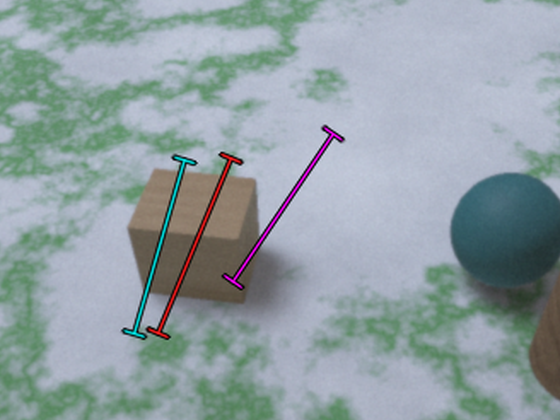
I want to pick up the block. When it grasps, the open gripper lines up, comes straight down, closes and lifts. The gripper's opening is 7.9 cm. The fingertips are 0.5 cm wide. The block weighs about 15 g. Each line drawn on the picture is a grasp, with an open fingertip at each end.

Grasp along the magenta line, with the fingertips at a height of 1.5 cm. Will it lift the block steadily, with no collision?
No
